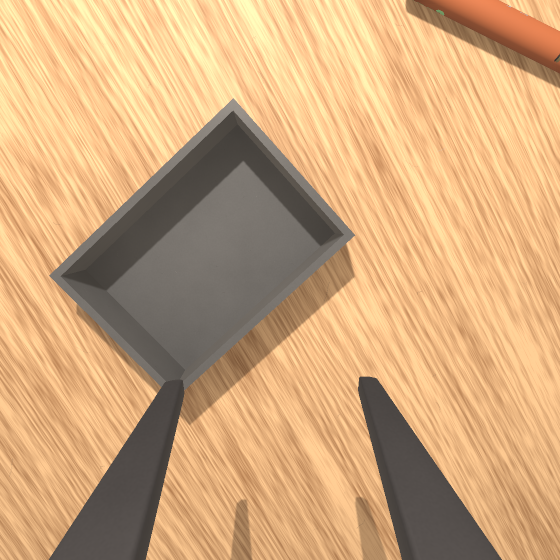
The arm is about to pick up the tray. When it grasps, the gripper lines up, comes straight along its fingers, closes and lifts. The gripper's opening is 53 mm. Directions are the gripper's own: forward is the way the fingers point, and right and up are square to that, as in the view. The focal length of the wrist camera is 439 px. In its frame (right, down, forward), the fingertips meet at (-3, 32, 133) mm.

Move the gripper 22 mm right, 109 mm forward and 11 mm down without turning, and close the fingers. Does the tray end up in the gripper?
Yes.
